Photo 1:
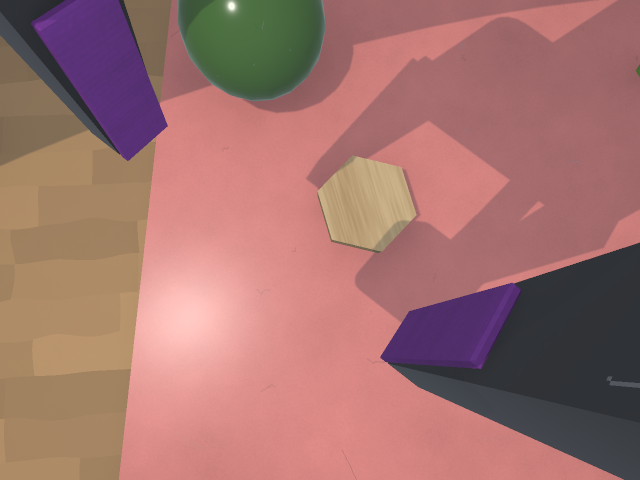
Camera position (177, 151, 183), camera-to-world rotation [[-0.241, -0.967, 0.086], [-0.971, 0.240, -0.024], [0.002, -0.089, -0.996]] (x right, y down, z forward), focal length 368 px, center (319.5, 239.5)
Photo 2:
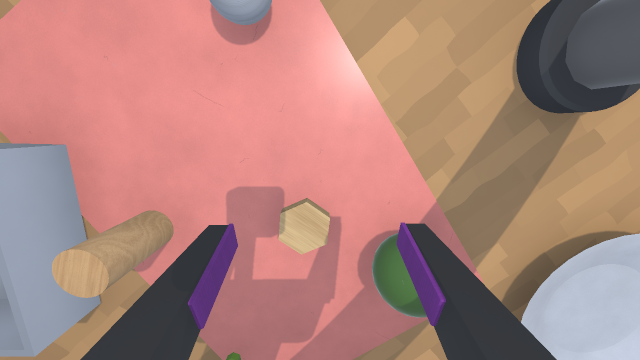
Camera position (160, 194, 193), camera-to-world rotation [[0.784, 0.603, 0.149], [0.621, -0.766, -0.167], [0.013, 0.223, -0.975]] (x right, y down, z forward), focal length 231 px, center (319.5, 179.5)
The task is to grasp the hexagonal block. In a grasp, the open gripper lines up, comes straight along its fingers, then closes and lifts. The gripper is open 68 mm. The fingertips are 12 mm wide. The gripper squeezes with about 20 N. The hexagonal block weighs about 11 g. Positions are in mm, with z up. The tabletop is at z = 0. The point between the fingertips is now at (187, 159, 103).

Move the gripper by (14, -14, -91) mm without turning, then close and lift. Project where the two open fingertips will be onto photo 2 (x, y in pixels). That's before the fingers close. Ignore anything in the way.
(279, 206) and (361, 205)

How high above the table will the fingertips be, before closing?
12 mm

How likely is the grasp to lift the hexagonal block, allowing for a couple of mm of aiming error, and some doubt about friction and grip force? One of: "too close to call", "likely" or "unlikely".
unlikely

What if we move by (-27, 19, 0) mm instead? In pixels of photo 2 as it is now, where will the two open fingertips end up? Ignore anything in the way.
(204, 158) and (379, 157)

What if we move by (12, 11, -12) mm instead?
(279, 220) and (424, 219)
